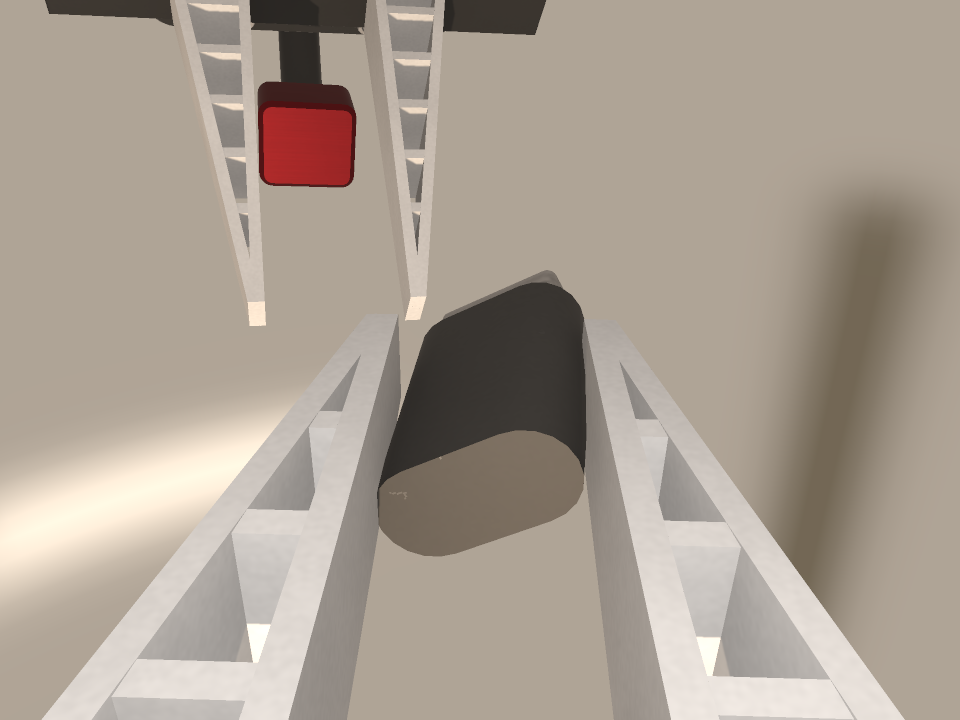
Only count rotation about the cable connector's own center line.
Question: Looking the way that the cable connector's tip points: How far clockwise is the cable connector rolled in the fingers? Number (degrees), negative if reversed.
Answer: -29
